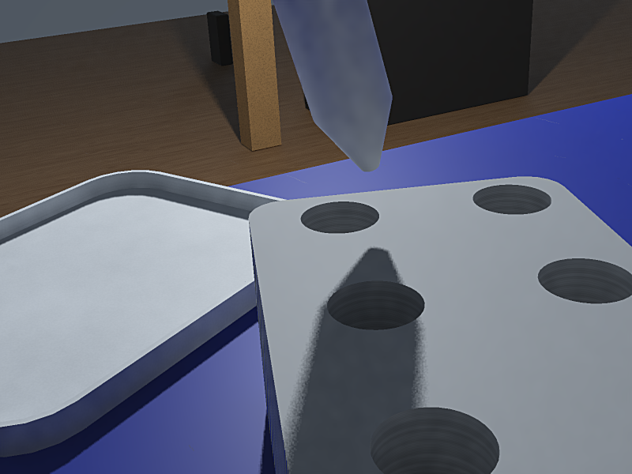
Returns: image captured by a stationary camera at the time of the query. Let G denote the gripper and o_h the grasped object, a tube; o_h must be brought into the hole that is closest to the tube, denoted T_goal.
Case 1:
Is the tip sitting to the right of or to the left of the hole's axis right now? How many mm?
8.8 mm right
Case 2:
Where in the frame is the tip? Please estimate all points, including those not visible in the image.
(370, 166)
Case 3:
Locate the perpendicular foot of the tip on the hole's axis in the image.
(337, 167)
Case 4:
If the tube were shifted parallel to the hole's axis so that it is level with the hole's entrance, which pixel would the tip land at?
(371, 215)
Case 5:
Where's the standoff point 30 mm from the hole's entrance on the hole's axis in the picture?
(335, 113)
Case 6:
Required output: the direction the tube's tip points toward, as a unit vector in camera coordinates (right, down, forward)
[0.28, 0.75, 0.59]
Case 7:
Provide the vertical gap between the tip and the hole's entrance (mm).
14.7
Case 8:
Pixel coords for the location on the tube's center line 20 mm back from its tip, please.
(351, 103)
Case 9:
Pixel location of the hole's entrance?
(339, 216)
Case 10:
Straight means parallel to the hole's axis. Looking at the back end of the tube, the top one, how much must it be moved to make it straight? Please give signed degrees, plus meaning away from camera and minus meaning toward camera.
+13°
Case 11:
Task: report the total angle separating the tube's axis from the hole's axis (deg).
18
